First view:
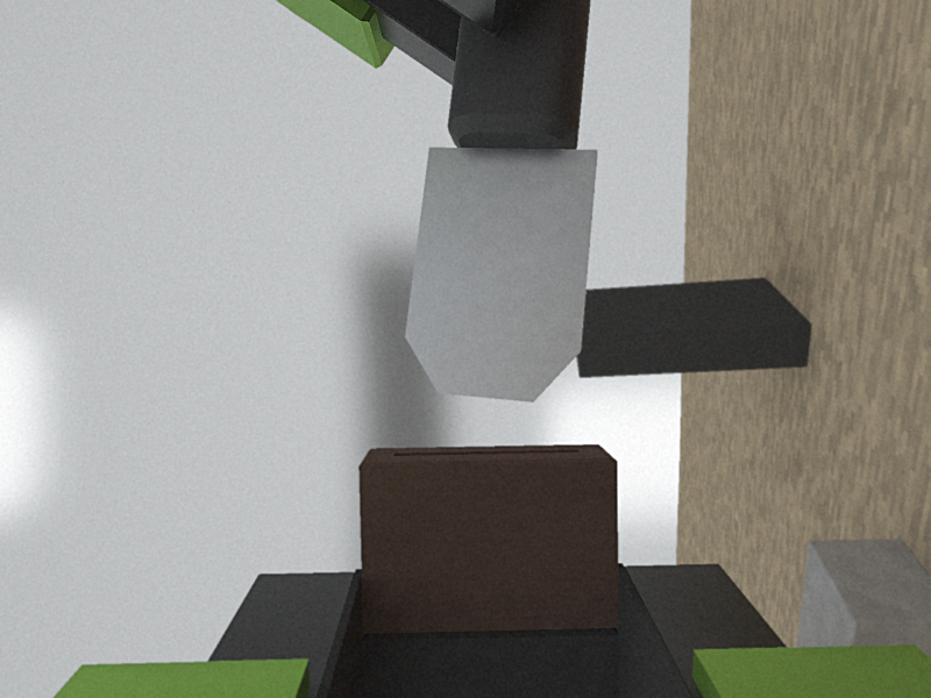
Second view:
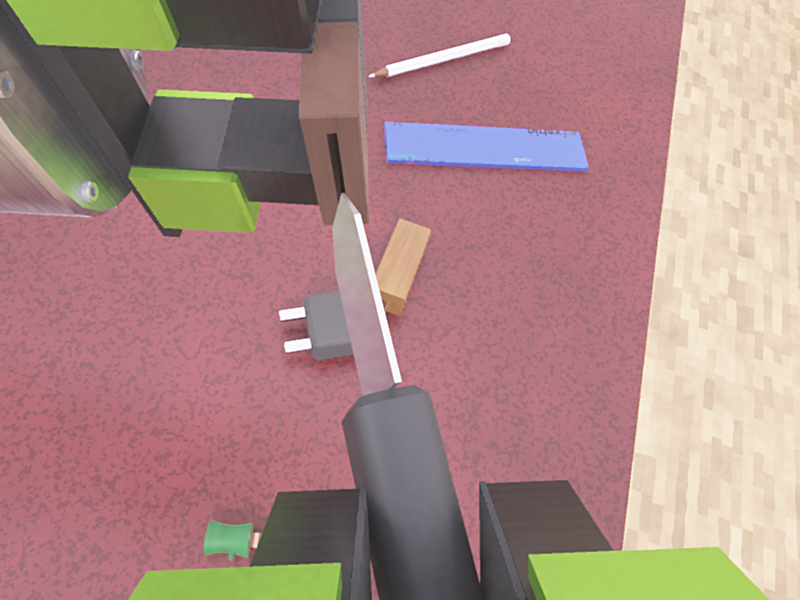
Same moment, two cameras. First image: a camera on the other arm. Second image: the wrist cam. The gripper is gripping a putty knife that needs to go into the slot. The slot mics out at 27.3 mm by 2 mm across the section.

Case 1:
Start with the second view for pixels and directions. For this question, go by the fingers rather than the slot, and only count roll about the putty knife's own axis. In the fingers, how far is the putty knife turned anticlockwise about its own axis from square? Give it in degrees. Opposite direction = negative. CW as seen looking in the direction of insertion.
-13
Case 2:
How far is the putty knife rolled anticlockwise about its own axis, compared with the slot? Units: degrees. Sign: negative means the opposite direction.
-13
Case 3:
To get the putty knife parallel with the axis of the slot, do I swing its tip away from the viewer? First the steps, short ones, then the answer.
If it were straight, the putty knife would be seen about 56° from end-on
It's seen about 63° from end-on
Its back end leans 63 - 56 = 7° away from the viewer, so its tip points toward the viewer
Final answer: yes
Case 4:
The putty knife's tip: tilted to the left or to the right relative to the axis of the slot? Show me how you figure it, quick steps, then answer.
Tip at (338, 210)
50 mm back along its center line: (396, 459)
If it were straight, that would be at (336, 464)
The difference has a component of 62.0 px to the right
At about 5.85 px/mm, that's 62.0 / 5.85 = 10.6 mm
Its back end leans asin(10.6 / 50) = 12° that way, so its tip points to the left
Final answer: left
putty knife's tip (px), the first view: (485, 397)
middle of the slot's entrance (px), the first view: (486, 452)
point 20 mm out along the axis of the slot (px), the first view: (484, 317)
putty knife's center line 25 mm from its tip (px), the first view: (502, 234)
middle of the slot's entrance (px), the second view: (338, 178)
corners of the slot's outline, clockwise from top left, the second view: (326, 133), (337, 133), (348, 215), (340, 215)
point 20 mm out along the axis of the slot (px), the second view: (338, 262)
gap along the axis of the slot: 8.2 mm
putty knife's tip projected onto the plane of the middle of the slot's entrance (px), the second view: (338, 178)
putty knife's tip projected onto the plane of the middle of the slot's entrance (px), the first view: (486, 452)
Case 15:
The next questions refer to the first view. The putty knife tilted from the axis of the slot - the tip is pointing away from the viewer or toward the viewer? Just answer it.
toward
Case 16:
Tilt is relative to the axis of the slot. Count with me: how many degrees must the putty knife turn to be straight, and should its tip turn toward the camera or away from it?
12 degrees, away from the camera.
